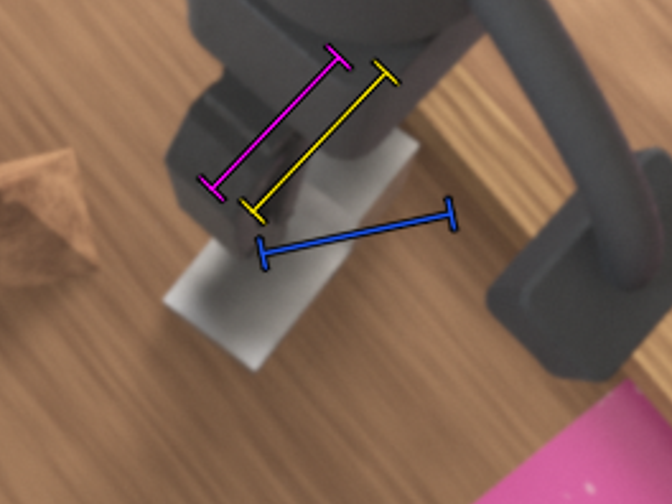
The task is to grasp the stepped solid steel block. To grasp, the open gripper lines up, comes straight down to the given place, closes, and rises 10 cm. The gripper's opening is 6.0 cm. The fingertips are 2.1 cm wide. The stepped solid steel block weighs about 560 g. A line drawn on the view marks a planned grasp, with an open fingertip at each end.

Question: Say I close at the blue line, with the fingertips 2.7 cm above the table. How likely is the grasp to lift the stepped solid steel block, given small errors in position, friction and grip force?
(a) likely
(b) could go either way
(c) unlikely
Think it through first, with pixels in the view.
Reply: Open fingertips: (262, 253) and (451, 213)
Way in: clear.
The fingers overlap it by 1.8 cm from their tips.
They meet a corner or a slope.
That's too steep for friction to hold.
Answer: c
